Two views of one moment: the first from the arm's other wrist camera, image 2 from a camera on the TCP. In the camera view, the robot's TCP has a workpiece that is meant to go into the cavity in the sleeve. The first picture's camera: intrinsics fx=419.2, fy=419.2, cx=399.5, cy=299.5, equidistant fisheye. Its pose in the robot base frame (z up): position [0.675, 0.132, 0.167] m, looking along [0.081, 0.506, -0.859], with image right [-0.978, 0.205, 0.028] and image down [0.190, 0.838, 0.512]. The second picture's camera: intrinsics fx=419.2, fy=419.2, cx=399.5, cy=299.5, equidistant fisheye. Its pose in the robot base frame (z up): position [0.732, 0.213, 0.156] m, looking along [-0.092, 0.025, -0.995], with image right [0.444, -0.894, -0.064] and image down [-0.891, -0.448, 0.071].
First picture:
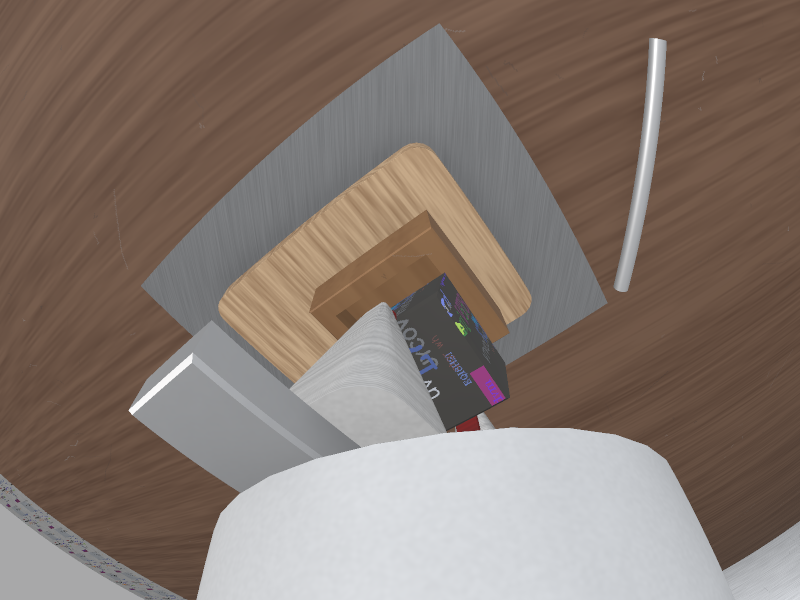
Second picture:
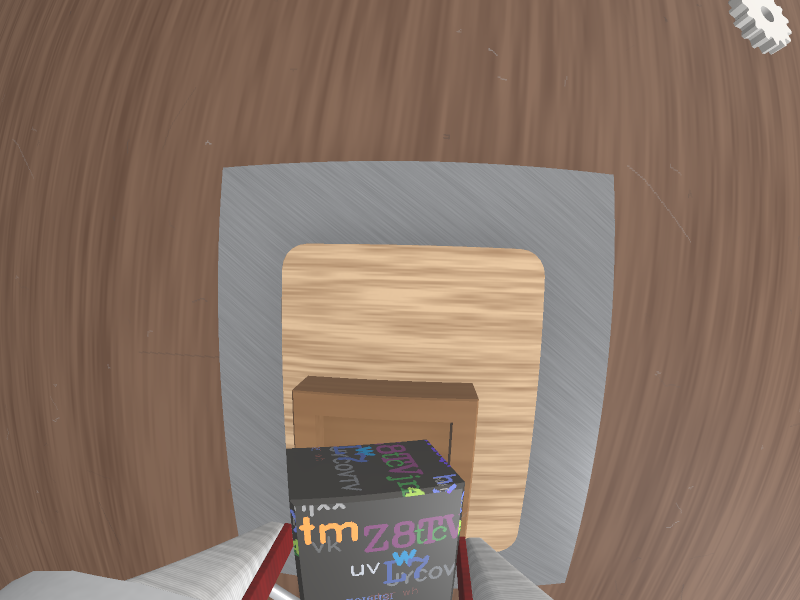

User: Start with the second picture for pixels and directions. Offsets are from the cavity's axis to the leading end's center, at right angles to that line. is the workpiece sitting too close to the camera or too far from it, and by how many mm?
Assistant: too far from the camera, 3 mm

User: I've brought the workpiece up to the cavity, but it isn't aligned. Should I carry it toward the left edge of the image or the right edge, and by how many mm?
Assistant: The right edge, 4 mm

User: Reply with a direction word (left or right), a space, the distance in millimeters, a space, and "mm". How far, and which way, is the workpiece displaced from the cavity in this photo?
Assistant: left 4 mm

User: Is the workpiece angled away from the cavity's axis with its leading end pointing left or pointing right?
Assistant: Left

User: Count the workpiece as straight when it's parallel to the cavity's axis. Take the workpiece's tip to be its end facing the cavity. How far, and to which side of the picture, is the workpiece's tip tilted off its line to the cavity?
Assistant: 19.0° to the left

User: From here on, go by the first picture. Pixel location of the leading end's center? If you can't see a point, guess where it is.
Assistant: [430, 346]

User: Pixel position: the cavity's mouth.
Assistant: [412, 324]

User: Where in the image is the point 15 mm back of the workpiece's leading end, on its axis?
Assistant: [423, 367]

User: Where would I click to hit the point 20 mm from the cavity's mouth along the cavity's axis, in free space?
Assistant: [416, 368]

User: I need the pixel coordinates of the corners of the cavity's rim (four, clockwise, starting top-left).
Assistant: [335, 315], [426, 254], [485, 331], [401, 381]

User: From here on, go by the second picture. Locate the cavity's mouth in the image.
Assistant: [381, 480]

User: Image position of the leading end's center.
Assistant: [358, 503]

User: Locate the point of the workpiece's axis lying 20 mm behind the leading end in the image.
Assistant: [378, 557]

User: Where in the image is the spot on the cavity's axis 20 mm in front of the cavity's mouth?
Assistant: [371, 527]

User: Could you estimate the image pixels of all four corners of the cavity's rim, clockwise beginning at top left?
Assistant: [314, 415], [452, 422], [444, 535], [320, 526]

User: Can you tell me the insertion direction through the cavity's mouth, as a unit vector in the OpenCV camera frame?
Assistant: [0.06, -0.07, 1.00]

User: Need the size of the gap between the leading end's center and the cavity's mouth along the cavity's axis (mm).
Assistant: 8 mm

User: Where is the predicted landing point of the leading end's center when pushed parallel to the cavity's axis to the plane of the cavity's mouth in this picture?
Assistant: [363, 487]

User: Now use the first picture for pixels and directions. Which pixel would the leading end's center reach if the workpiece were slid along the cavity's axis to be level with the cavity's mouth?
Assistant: [427, 330]

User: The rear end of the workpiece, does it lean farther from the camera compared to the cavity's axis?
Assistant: No

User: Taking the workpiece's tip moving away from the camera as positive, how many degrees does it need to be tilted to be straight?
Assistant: -17.1°
